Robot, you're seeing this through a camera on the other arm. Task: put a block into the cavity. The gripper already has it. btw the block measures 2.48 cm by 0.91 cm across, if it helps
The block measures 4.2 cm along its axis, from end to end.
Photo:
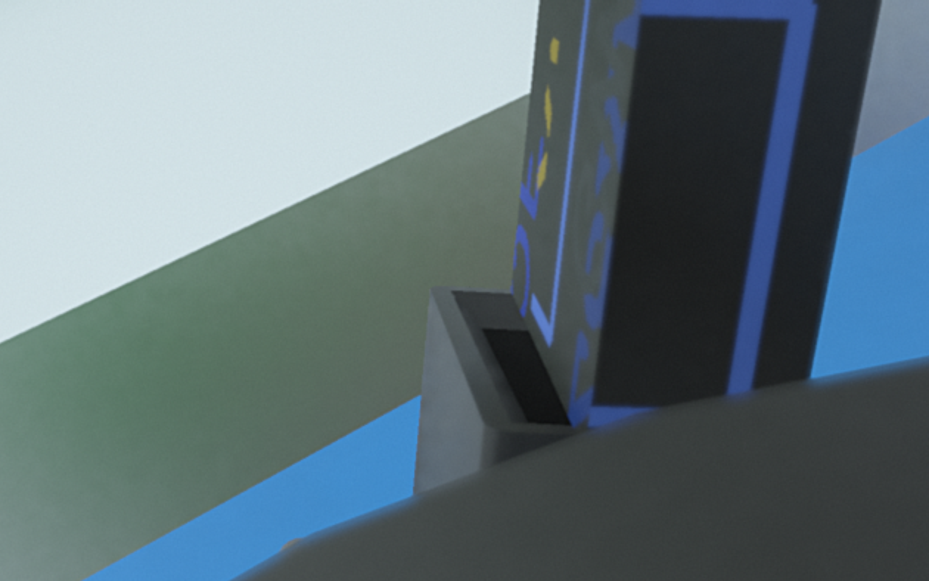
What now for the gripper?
Tilt the block's rear end 4.5° farther from the camera, pivoting on its tip. Move the block 1.8 mm left and 6.6 mm farther from the camera. Then guide it straight in.
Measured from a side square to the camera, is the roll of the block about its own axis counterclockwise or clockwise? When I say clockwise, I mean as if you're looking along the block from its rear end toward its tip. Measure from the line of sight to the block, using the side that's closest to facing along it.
counterclockwise
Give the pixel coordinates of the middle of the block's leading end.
x=629, y=364
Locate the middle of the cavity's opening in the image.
x=597, y=351
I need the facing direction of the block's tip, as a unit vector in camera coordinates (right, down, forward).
[-0.03, 0.92, 0.39]
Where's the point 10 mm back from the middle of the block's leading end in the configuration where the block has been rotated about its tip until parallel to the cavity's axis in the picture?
x=655, y=169
